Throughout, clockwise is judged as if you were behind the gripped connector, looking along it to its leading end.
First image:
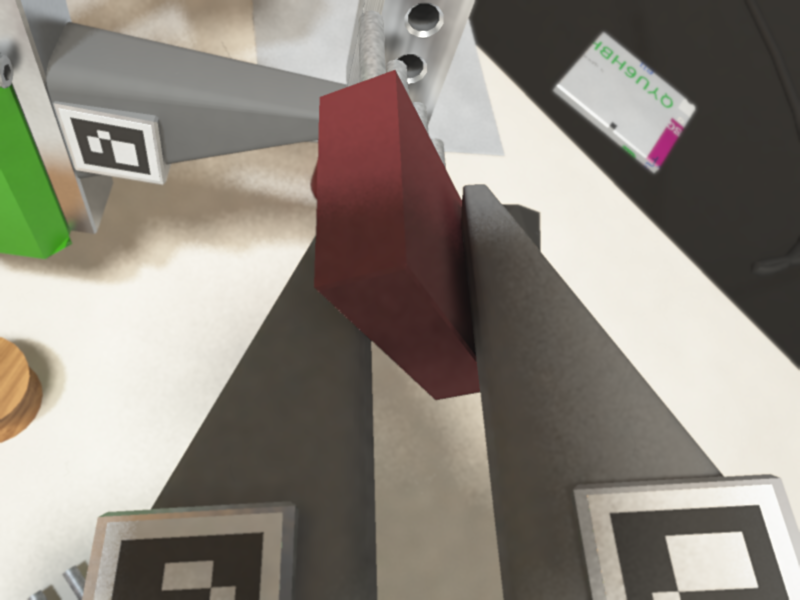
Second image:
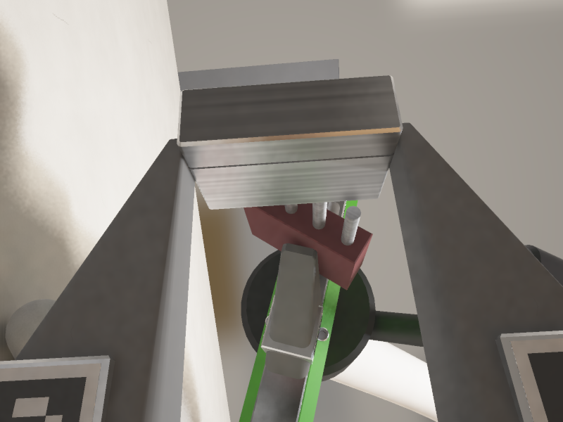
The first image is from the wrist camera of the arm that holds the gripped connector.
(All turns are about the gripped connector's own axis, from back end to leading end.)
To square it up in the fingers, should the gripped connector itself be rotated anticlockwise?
No
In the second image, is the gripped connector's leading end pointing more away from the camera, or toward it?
Toward
